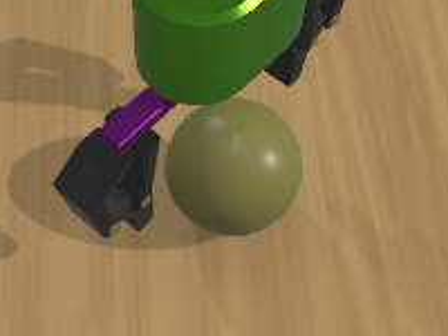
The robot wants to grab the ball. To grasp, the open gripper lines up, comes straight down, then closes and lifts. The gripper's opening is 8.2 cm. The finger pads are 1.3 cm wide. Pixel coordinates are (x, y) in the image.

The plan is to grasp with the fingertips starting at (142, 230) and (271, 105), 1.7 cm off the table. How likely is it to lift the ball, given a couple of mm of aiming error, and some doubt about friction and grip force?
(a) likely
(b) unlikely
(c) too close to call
a
